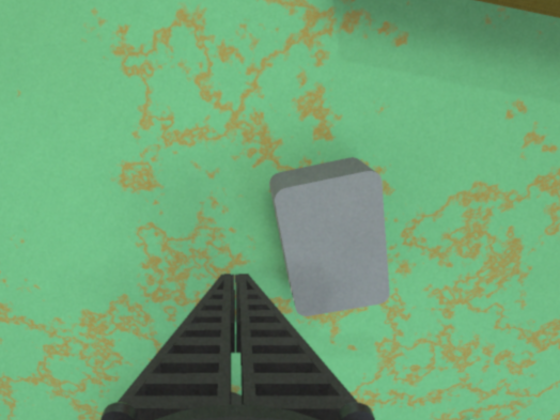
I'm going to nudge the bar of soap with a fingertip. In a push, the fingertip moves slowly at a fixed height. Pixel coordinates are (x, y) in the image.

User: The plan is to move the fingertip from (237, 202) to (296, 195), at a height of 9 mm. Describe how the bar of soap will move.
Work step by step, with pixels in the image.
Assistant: In the image, it goes mostly right.
The center of mass is at (328, 238).
The push's line passes above the center of mass.
Pushing right, above the center of mass, turns it clockwise.
Answer: It slides, and turns clockwise by about 20° (seen from above).
